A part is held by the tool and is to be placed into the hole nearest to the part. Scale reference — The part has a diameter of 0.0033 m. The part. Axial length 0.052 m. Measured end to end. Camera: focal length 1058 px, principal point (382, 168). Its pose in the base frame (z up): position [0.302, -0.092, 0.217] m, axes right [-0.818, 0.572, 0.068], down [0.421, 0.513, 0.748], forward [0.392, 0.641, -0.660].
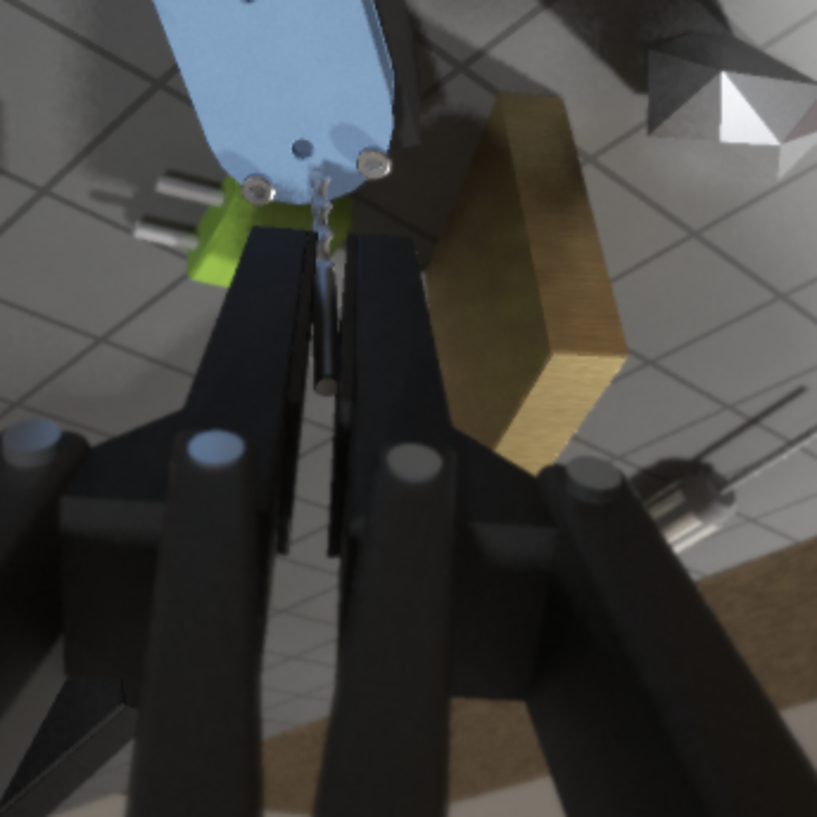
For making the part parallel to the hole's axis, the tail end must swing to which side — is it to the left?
yes
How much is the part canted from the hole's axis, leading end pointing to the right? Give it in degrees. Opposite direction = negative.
-5.6
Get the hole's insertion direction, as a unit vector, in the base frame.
[0.13, 0.35, -0.93]
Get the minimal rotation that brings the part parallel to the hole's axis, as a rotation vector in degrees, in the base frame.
[3, 4, 2]
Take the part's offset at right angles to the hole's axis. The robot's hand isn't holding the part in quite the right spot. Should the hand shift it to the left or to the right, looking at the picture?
It should shift it to the left.
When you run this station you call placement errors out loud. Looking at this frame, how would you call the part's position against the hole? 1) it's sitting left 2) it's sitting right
2
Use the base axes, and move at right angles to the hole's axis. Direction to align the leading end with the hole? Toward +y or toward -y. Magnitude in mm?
-y, 2.4 mm
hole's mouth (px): (301, 149)
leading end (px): (320, 176)
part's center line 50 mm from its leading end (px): (327, 376)
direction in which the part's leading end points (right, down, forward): [-0.07, -0.47, 0.88]
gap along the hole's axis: 8.7 mm
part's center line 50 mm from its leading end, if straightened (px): (285, 374)
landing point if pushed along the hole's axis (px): (325, 151)
